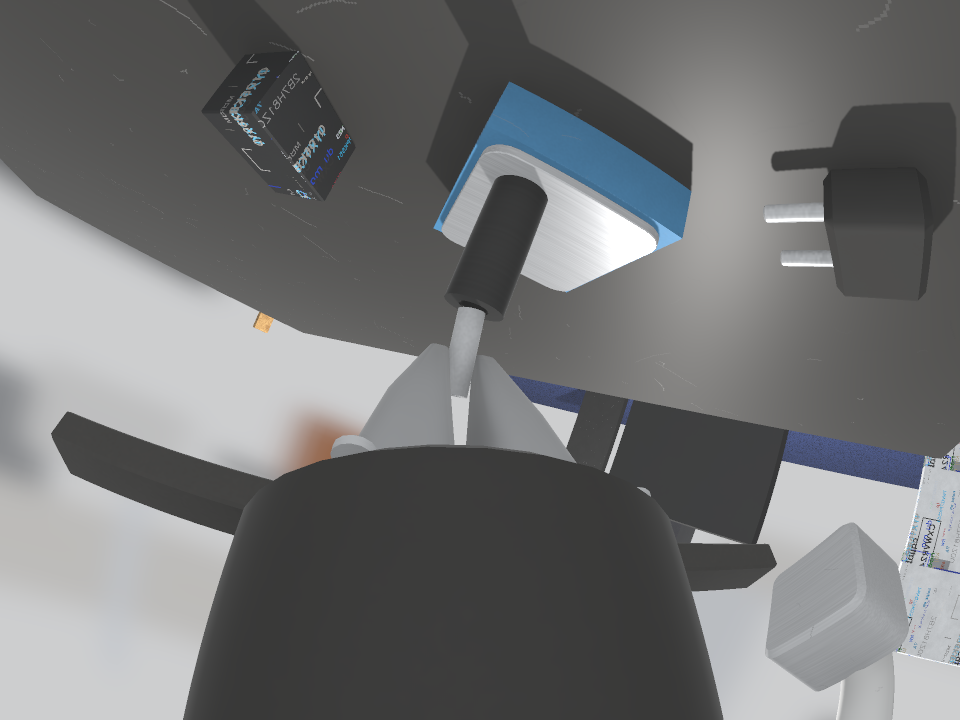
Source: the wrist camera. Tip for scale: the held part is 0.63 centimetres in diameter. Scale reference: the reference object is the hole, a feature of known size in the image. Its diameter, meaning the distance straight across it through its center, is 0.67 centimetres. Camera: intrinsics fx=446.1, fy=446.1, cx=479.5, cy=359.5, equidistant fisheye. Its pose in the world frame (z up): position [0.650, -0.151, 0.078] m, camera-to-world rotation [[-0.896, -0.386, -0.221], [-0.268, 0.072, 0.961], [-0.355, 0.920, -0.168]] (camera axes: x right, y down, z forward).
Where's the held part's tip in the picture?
(471, 311)
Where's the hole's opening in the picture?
(473, 307)
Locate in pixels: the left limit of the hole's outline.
(459, 302)
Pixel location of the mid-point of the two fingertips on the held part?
(460, 357)
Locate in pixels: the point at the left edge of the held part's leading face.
(458, 308)
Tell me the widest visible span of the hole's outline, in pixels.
30 px
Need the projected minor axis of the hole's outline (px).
8 px
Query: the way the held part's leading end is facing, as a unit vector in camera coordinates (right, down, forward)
[0.21, -0.97, 0.14]
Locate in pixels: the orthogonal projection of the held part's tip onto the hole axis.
(472, 310)
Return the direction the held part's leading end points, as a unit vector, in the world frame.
[0.16, 0.01, -0.99]
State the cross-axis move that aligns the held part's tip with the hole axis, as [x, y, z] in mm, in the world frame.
[0.1, -0.9, 0.0]
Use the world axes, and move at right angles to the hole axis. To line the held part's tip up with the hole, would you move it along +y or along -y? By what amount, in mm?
-y, 0.9 mm
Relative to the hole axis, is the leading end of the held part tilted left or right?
Left
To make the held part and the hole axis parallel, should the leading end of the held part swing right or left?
Right
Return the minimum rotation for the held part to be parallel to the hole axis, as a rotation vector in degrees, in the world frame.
[0, 9, 0]
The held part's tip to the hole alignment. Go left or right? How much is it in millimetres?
Right, 0.1 mm
